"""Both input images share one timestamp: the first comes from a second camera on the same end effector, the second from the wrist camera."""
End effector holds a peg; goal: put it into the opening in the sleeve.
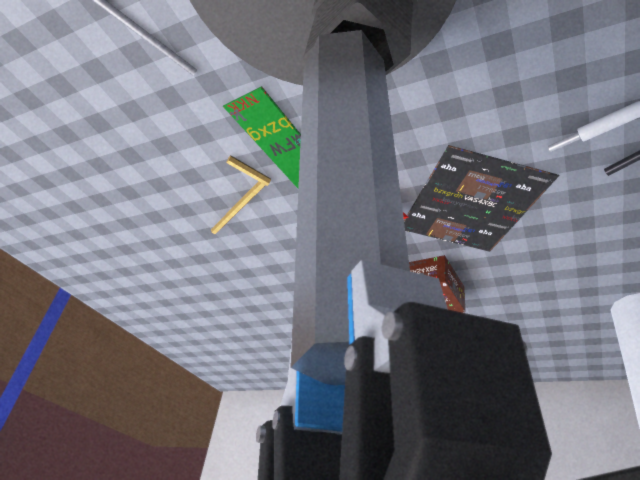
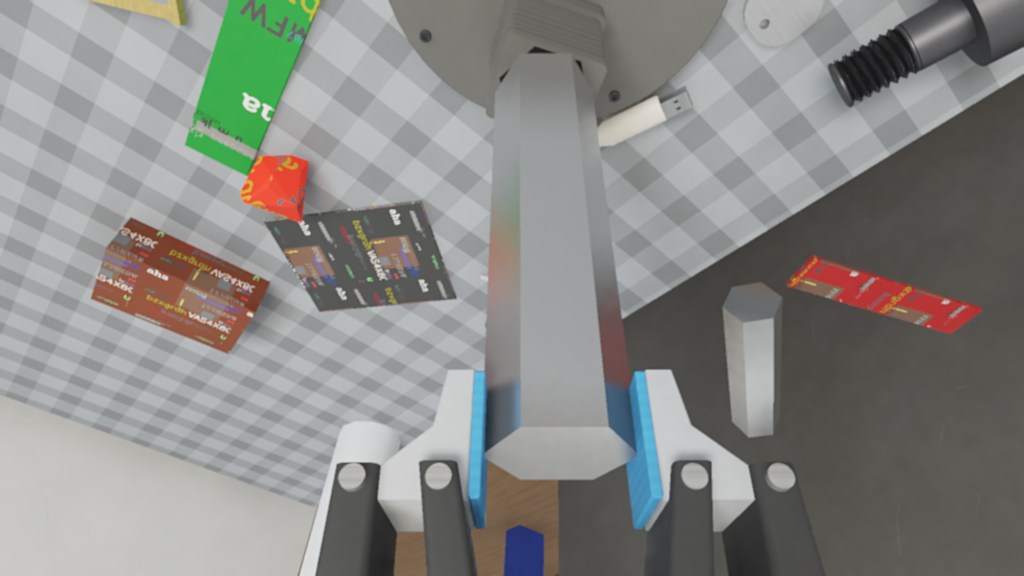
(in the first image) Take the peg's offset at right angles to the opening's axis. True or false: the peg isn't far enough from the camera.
True
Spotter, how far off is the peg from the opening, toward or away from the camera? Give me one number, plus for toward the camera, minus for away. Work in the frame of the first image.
+1 mm
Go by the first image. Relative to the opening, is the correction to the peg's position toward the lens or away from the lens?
Away from the lens
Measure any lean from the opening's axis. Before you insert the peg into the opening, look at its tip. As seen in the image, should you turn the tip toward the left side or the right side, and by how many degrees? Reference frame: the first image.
The right side, 8 degrees
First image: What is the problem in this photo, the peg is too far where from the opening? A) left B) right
A
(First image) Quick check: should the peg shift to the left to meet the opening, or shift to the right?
It should shift to the right.
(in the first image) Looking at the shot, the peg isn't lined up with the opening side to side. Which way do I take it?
Right
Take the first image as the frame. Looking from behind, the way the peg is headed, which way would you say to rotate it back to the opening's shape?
Clockwise.
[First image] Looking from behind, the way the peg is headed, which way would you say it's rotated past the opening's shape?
Counterclockwise.
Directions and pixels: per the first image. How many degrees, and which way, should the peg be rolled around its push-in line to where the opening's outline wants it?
17° clockwise.
